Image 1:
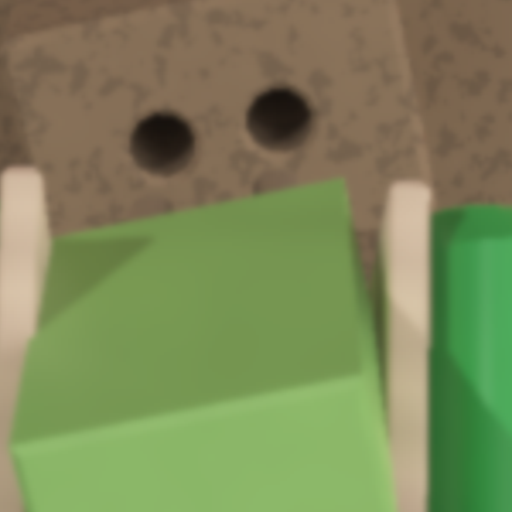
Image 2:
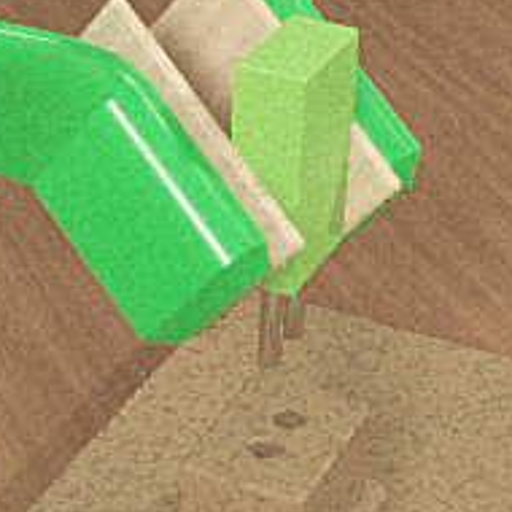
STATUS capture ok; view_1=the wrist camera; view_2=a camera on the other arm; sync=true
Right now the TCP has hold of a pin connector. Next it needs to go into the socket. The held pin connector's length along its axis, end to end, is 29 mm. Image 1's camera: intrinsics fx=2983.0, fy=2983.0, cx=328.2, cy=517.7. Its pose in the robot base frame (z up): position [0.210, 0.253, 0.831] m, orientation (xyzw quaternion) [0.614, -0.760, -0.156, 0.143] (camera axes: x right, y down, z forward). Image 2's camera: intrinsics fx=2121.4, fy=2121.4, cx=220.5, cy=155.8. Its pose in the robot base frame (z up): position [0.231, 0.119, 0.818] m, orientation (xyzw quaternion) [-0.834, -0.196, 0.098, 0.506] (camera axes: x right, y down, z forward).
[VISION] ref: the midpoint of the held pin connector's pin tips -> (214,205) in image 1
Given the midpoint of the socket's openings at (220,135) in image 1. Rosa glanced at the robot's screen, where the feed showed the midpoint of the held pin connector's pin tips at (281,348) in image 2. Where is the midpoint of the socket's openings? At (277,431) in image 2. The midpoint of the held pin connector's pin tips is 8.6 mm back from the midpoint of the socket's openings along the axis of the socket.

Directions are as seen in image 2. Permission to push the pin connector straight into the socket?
Yes. It's lined up and straight, so guide it straight in.
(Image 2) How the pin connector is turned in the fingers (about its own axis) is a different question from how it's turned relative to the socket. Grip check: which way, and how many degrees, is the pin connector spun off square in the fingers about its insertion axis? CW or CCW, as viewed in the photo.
CCW 14°
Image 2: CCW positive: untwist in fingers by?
-14°
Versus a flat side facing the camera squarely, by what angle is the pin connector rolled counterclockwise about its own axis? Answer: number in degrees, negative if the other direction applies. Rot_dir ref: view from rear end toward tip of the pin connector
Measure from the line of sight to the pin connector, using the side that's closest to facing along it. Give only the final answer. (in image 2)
-22
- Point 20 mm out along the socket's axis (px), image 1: (216,298)
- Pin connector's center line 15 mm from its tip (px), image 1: (211,340)
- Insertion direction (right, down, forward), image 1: [-0.03, -0.41, 0.91]
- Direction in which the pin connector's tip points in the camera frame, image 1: [-0.03, -0.41, 0.91]
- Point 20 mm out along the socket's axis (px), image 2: (288,236)
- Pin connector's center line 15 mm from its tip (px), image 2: (289,197)
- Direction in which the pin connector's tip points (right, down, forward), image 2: [-0.03, 0.88, 0.47]
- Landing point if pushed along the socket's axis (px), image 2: (276,429)
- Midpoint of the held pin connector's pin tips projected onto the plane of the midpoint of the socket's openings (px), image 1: (216,140)
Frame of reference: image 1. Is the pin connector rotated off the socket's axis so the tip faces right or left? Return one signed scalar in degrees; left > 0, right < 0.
0
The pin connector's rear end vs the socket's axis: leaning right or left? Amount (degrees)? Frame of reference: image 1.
0°
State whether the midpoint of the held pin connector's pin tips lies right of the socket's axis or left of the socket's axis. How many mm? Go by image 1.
0.2 mm left
